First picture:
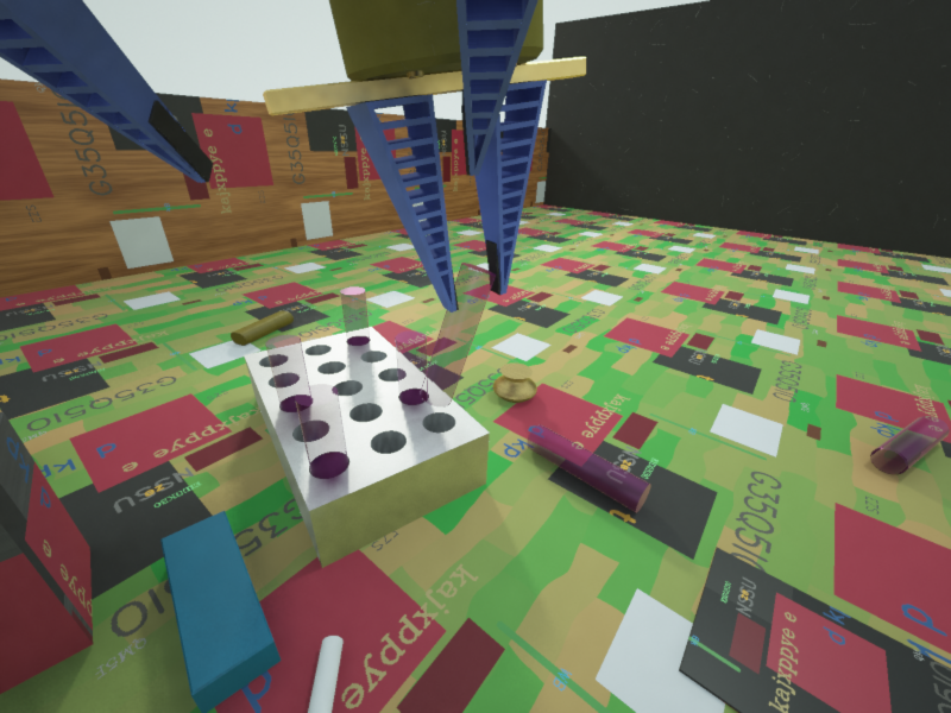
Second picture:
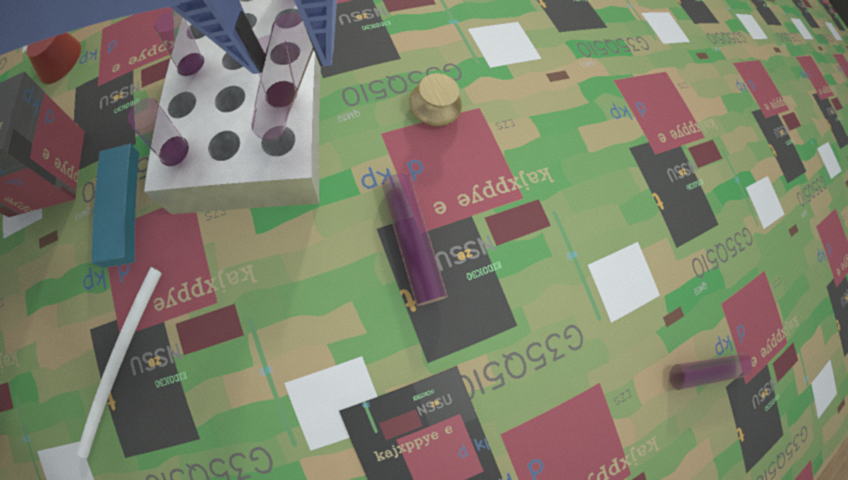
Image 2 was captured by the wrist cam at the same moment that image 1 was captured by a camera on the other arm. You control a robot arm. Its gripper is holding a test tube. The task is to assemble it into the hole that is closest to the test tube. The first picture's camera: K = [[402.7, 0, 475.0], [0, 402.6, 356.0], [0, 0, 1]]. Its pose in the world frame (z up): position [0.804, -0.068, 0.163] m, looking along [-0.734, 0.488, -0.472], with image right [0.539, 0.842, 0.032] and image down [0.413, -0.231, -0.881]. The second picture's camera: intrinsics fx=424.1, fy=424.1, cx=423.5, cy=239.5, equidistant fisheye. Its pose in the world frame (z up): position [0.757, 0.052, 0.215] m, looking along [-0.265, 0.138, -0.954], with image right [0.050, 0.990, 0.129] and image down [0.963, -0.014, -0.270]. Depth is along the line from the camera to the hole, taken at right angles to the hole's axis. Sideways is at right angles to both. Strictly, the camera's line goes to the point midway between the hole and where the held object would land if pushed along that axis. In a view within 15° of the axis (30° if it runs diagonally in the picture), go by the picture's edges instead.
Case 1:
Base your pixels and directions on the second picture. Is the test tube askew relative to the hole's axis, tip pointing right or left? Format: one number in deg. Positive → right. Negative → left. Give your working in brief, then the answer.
Tip at [268, 125]
50 mm back along its center line: [286, 60]
If it were straight, that would be at [242, 54]
The difference has a component of 39.2 px right
At about 2.82 px/mm, that's 39.2 / 2.82 = 13.9 mm
Its rear end leans asin(13.9 / 50) = 16° that way, so its tip points left
=> -16

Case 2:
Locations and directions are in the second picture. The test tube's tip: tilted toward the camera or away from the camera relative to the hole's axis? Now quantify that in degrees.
Away, 10 degrees

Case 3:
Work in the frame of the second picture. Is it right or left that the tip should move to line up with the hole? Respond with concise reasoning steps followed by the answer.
Tip at [268, 125], hole at [278, 140]
Gap along the axis ≈ 14.7 mm
Pushed straight in, it lands at [273, 140]
Its miss has a component of 4.0 px left
Scale that way ≈ 2.05 px/mm
Offset = 4.0 / 2.05 = 2.0 mm
=> Right
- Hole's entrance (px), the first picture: [439, 422]
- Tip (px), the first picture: [434, 399]
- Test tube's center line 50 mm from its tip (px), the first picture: [466, 304]
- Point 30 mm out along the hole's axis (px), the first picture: [438, 371]
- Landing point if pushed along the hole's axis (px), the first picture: [435, 423]

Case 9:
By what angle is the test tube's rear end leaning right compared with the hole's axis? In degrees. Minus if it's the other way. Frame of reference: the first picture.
18

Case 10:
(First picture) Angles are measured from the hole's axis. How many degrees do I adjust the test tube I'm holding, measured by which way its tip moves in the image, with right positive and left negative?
18°

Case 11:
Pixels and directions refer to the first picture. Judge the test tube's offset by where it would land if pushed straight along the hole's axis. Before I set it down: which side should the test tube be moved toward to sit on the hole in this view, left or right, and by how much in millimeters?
Right, 2.0 millimeters

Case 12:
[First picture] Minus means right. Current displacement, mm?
2.0 mm
